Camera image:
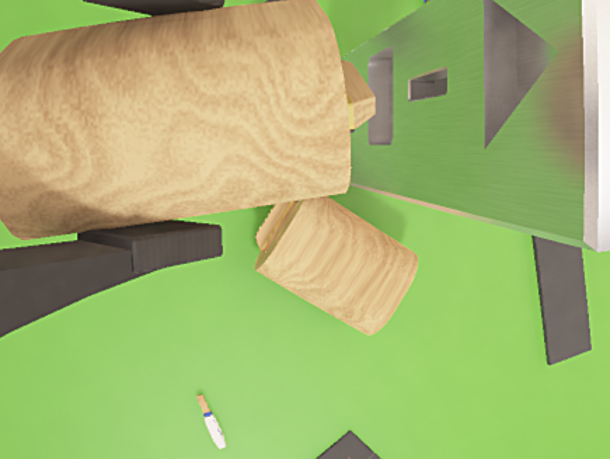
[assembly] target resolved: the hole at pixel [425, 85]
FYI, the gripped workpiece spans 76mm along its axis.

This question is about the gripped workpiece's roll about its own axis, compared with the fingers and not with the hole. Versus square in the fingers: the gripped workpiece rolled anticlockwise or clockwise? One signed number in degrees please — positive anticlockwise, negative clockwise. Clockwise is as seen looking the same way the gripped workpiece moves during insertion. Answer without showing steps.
-25.9

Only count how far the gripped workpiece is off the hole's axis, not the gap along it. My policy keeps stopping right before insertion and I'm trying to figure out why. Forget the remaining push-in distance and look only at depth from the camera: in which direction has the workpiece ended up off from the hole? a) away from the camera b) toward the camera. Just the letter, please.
b

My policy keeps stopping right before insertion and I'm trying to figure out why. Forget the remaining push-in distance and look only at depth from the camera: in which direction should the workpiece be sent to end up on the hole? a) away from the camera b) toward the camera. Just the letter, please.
a

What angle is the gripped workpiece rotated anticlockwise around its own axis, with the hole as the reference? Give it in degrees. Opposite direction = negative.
-25.8

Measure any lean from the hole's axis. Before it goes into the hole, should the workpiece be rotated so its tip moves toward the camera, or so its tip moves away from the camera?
It should be rotated so its tip moves away from the camera.

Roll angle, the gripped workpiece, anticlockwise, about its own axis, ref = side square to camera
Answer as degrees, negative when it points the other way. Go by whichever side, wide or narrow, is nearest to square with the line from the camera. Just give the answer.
-21.9

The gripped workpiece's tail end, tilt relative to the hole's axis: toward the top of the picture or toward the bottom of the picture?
down

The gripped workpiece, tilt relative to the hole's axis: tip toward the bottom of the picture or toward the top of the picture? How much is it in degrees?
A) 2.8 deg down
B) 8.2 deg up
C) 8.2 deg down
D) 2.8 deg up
B
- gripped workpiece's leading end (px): (362, 86)
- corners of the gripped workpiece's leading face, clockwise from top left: (351, 61), (375, 95), (375, 114), (351, 78)
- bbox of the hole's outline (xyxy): [408, 67, 446, 101]
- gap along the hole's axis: 25.7 mm
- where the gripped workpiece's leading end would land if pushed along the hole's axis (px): (470, 90)
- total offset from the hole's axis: 30.4 mm
